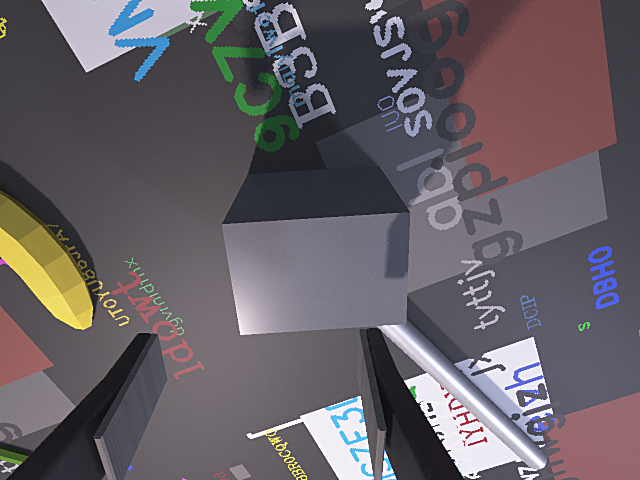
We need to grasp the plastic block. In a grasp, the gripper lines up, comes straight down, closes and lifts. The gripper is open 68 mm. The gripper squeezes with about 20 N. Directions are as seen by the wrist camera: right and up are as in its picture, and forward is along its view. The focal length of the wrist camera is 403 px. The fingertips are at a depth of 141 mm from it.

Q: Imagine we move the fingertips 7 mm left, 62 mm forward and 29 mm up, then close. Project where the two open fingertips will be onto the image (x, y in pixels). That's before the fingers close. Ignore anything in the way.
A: (196, 263) and (331, 261)

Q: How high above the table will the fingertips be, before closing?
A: 30 mm

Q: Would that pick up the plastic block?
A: No

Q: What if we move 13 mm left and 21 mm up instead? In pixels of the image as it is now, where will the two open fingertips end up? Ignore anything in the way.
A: (127, 296) and (322, 292)

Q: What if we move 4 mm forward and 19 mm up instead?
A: (167, 300) and (357, 297)

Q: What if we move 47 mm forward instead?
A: (202, 327) and (348, 324)

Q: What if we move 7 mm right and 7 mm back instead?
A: (175, 362) and (380, 358)

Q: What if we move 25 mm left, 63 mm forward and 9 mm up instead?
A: (161, 302) and (296, 299)

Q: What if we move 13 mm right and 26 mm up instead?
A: (200, 282) and (394, 278)

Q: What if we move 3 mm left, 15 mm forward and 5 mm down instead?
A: (169, 357) and (345, 353)
